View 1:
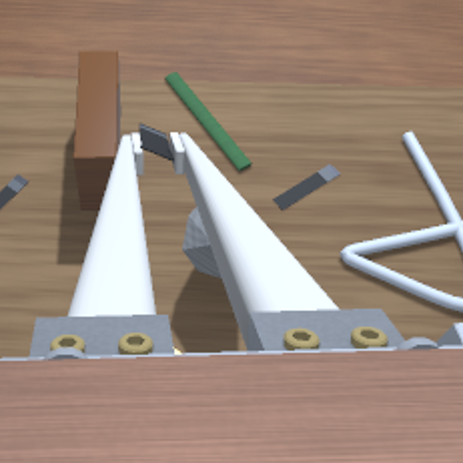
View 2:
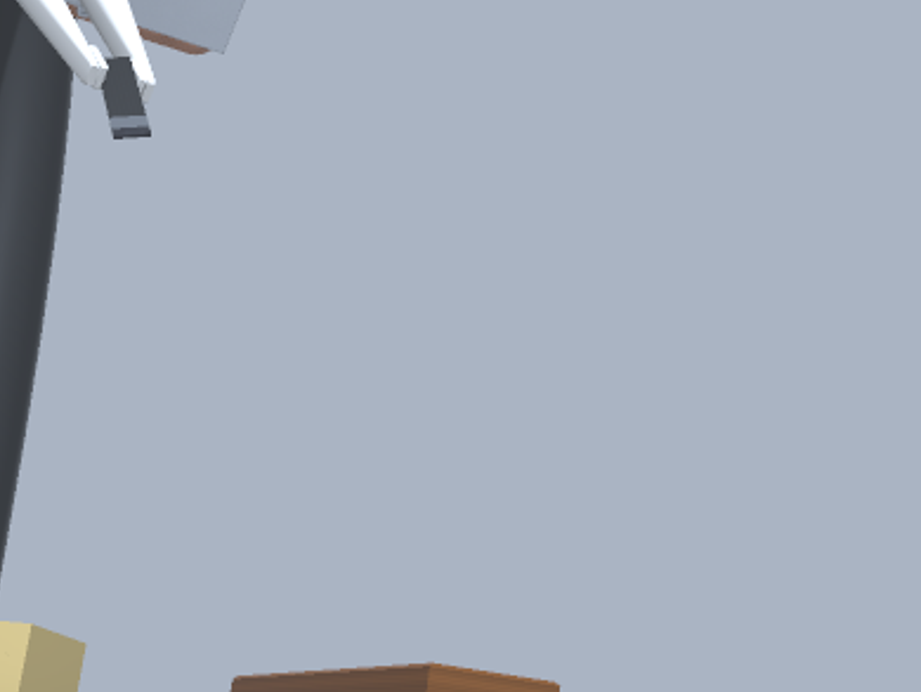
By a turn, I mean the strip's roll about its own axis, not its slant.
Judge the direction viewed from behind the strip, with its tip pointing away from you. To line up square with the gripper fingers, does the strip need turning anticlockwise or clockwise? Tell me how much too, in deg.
24° anticlockwise
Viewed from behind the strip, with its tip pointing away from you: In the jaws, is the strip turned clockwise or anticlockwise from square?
Clockwise
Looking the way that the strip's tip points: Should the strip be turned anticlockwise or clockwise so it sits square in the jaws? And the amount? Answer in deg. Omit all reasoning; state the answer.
24° anticlockwise
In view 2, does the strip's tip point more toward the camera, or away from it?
Toward
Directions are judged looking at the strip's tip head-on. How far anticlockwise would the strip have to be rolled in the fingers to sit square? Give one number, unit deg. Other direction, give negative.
-24
